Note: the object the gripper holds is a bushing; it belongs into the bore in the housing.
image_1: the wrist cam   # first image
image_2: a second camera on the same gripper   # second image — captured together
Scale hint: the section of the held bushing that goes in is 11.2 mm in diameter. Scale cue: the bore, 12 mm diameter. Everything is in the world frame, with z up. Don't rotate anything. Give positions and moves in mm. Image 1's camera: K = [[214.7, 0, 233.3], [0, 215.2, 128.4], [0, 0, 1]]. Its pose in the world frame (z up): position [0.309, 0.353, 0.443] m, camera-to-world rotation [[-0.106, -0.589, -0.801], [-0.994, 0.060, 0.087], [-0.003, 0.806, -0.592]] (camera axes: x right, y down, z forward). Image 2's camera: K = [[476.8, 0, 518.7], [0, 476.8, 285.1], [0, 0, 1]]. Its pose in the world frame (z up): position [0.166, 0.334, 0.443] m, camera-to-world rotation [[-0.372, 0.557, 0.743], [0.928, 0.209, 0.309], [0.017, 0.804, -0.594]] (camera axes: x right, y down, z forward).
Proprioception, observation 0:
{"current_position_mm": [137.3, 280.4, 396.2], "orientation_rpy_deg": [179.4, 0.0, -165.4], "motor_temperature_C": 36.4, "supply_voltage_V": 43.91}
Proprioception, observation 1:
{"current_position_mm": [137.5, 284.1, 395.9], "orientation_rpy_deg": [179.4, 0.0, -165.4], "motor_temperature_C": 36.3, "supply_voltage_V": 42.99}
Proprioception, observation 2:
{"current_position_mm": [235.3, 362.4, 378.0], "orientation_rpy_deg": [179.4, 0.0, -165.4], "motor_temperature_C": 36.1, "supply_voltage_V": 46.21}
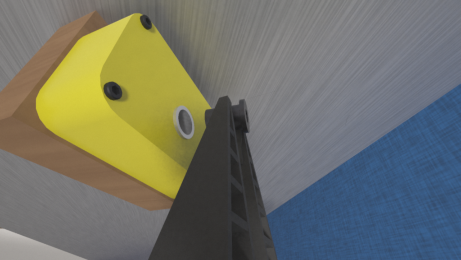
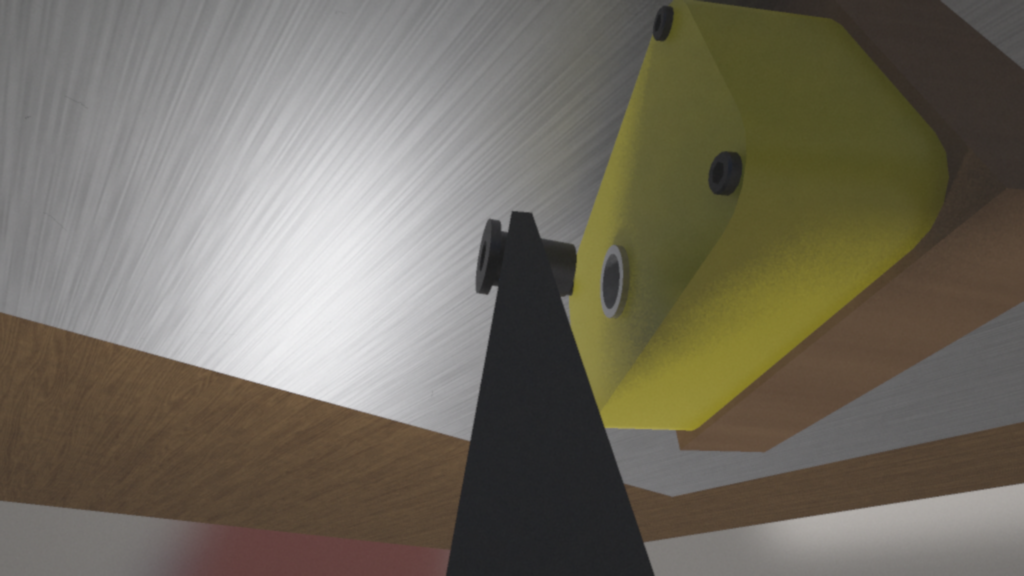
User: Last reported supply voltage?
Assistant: 46.21 V

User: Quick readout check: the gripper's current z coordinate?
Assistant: 378.0

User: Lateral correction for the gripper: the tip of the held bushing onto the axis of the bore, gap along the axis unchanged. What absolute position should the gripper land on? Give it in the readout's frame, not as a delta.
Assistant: [238.3, 363.2, 377.8]

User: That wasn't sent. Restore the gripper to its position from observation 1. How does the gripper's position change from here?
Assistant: [-97.8, -78.3, 17.9]
